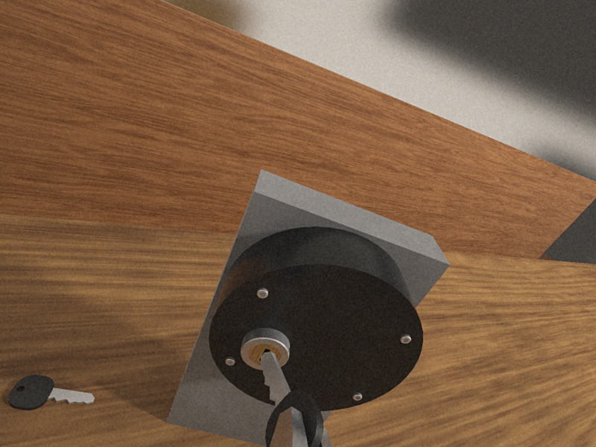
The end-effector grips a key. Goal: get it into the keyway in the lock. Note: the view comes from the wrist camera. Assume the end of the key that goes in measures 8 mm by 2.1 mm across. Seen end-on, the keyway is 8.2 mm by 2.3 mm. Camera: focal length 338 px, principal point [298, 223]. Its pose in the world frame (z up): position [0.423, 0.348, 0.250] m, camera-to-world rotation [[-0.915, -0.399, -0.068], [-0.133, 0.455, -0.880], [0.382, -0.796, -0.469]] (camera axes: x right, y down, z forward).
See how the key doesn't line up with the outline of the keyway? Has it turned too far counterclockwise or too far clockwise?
clockwise
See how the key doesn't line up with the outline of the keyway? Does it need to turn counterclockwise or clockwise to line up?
counterclockwise
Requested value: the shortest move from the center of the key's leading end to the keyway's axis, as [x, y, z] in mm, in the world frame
[-0.9, -0.1, -3.5]
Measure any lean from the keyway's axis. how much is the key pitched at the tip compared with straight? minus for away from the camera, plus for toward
-14°
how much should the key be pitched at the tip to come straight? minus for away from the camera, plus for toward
+14°
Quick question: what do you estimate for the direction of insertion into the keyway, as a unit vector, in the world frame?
[0.12, -0.99, 0.00]
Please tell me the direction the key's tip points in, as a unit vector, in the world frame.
[0.37, -0.88, -0.31]
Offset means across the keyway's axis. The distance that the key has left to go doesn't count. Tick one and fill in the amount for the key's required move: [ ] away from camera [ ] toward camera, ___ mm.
Away from camera, 3.6 mm
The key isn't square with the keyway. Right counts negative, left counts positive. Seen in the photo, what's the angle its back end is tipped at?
-19°
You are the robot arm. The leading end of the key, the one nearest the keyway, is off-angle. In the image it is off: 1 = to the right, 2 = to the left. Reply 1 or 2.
2
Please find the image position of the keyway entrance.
[264, 355]
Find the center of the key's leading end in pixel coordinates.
[264, 355]
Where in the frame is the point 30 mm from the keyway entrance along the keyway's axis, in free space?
[255, 427]
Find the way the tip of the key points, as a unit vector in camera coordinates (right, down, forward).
[-0.34, -0.30, 0.89]
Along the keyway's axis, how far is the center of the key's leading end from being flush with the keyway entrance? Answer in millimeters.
3.0 mm
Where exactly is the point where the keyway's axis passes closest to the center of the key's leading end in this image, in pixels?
[264, 361]
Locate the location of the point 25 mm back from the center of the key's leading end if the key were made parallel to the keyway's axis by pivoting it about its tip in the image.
[257, 415]
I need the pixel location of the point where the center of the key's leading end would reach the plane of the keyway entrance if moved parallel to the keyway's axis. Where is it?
[265, 349]
